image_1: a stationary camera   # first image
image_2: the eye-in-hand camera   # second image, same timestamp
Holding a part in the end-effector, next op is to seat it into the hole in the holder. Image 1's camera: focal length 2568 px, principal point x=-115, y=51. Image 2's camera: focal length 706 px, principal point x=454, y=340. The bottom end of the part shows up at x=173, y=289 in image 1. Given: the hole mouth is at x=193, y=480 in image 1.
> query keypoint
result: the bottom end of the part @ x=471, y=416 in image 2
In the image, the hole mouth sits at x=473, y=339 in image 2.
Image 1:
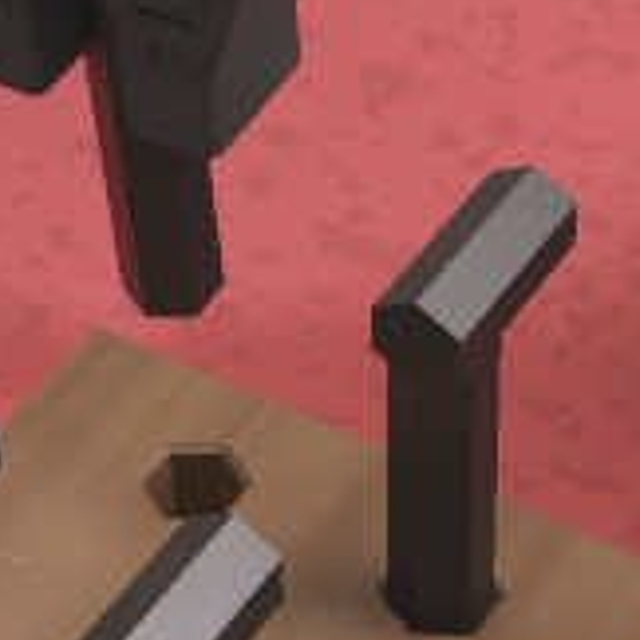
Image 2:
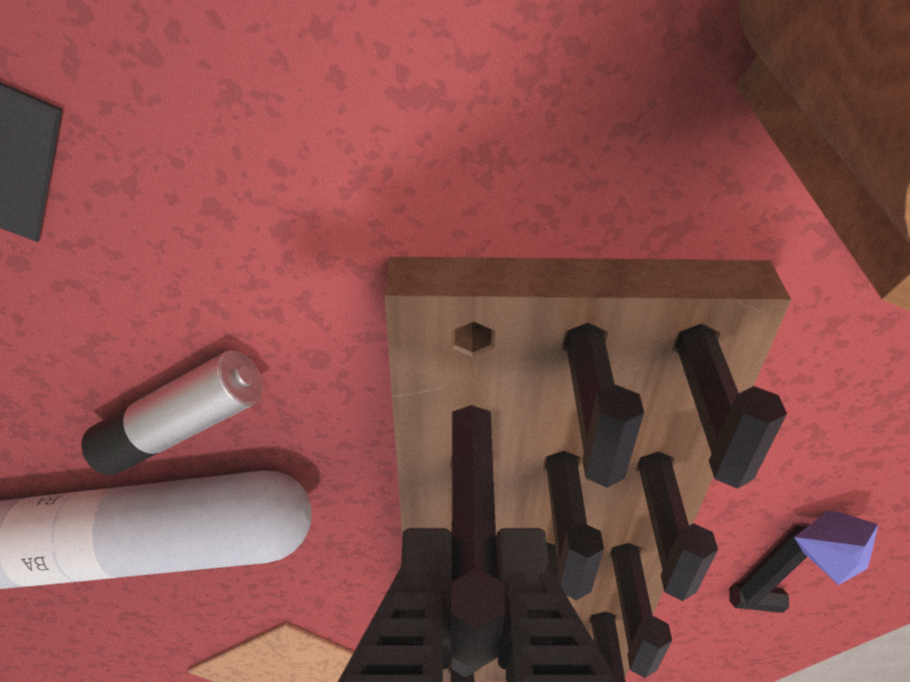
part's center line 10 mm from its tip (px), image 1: x=161, y=201
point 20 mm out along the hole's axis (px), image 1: x=181, y=307
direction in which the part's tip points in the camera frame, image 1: [0.17, 0.75, 0.63]
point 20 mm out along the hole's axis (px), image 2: x=475, y=410
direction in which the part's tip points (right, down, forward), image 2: [0.00, -0.75, 0.66]
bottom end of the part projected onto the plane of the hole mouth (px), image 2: x=469, y=339
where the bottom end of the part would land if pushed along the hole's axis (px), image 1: x=186, y=476
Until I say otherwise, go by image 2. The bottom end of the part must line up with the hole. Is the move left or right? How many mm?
0.7 mm right
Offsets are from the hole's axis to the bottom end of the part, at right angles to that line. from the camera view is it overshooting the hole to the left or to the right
to the left
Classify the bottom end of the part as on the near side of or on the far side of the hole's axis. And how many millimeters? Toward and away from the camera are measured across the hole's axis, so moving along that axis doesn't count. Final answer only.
0.2 mm to the near side
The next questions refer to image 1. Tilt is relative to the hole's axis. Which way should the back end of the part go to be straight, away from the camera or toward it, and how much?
Away from the camera, 4 degrees.
